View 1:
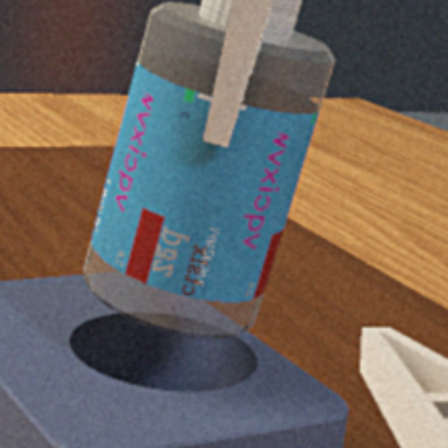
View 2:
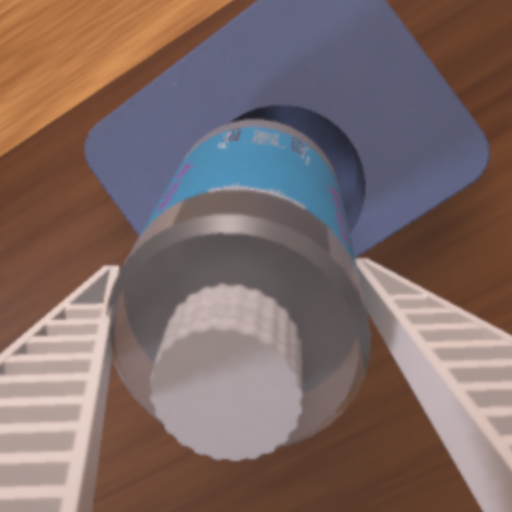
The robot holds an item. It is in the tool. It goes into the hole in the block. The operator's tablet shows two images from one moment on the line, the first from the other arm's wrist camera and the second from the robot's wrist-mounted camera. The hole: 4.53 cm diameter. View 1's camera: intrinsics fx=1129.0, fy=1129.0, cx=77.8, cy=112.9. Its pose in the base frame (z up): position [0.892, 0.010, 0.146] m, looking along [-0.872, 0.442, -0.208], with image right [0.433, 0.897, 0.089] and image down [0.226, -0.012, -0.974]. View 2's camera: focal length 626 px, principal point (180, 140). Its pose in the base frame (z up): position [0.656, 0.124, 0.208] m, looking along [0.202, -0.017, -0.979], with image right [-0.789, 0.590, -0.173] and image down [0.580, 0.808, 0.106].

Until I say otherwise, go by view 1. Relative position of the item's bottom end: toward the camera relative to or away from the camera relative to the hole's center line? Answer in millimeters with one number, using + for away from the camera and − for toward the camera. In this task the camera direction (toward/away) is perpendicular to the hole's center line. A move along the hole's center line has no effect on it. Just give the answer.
-5.9
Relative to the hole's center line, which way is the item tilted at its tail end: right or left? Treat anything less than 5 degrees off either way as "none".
Right
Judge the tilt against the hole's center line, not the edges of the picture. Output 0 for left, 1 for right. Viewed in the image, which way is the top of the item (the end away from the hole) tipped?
1
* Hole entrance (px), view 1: (163, 348)
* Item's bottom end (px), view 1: (167, 300)
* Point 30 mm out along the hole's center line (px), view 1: (176, 229)
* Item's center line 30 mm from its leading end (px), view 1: (201, 180)
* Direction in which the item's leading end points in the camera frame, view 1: [-0.24, 0.94, 0.23]
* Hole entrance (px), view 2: (280, 187)
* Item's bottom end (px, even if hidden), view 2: (255, 197)
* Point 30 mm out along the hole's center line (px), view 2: (278, 210)
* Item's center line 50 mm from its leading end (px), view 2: (240, 293)
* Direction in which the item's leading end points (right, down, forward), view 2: [0.17, -0.26, 0.95]
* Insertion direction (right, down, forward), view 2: [0.17, -0.11, 0.98]
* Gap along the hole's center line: 14.6 mm
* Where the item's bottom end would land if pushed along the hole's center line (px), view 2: (258, 186)
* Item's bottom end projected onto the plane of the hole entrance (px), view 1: (160, 358)
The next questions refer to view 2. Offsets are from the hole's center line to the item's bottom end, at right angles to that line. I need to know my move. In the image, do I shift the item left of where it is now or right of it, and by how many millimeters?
Right of it, 5.9 mm
